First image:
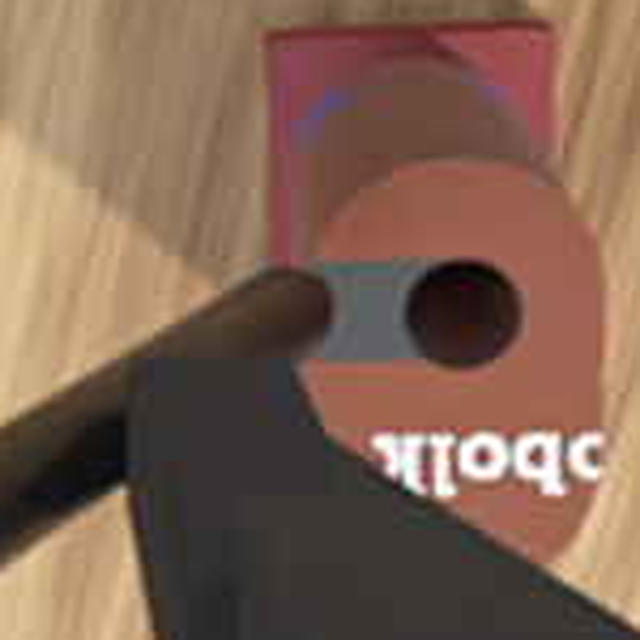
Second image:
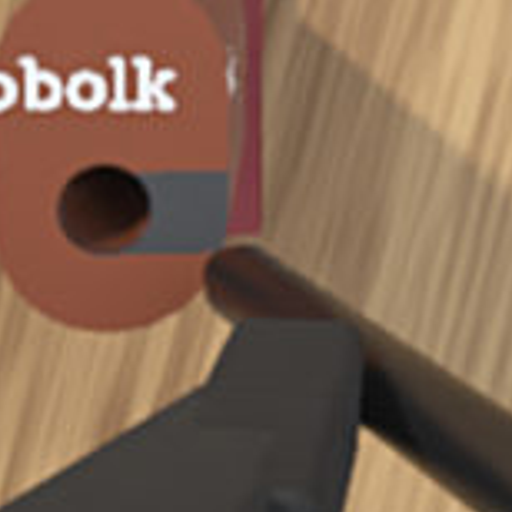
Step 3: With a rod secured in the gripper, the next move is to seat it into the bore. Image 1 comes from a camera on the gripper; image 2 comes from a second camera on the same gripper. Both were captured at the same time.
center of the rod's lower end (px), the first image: [309, 298]
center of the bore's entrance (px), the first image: [462, 314]
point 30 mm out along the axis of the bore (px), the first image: [523, 482]
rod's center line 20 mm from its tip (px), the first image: [168, 388]
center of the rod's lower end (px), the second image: [223, 269]
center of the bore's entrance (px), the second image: [104, 209]
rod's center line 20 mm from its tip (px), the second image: [330, 345]
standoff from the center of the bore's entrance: 7 mm
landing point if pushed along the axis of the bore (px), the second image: [227, 246]
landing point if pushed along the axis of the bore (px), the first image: [305, 269]

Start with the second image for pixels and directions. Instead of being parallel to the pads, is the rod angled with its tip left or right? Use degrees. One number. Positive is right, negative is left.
-31

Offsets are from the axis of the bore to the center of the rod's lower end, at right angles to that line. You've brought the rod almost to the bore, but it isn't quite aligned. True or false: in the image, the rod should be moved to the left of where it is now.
True

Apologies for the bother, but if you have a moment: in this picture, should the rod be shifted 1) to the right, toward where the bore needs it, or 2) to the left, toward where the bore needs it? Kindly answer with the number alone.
2

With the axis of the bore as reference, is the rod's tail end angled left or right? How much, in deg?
24° right

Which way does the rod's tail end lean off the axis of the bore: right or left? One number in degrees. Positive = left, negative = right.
-24

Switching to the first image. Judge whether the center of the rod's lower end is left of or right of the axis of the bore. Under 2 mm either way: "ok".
left
